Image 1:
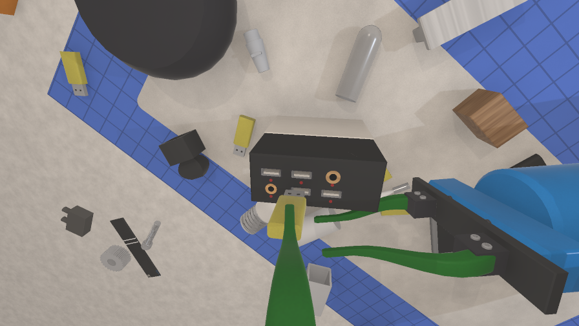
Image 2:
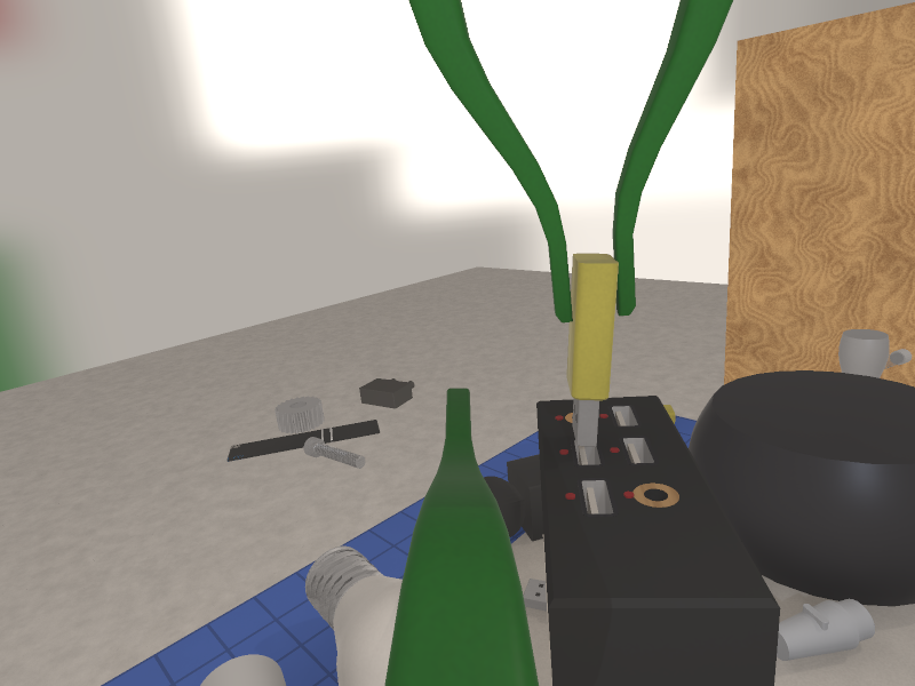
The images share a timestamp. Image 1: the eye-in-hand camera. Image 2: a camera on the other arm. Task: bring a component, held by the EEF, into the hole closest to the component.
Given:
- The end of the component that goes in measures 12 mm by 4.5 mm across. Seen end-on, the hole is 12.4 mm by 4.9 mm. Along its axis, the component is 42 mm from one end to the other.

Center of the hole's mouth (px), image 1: (300, 191)
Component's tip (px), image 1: (295, 193)
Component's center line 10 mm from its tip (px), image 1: (293, 200)
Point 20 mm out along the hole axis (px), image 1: (297, 209)
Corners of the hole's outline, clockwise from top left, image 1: (291, 187), (310, 188), (310, 195), (290, 194)
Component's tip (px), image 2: (583, 435)
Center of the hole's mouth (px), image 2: (586, 451)
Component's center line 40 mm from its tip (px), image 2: (593, 268)
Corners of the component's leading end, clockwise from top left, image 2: (572, 424), (590, 425), (596, 447), (576, 446)
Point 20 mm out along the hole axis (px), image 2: (584, 371)
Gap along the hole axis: 2.6 mm
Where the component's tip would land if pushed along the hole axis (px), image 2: (584, 445)
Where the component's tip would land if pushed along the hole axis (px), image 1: (295, 191)

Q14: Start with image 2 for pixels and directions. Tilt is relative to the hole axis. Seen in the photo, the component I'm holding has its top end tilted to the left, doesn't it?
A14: No

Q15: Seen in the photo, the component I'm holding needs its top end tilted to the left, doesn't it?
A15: Yes

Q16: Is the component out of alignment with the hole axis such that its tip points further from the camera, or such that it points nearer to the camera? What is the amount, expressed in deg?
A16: Nearer, 2 deg

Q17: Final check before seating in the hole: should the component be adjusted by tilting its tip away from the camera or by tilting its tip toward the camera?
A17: It should be adjusted by tilting its tip 2° away from the camera.

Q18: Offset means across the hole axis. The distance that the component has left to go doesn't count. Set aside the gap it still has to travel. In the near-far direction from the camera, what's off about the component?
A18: It's too far from the camera.

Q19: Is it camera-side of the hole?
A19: No.

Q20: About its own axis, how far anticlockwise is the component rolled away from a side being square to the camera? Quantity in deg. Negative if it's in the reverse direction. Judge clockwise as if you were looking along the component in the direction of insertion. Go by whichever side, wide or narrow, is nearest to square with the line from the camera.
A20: 8
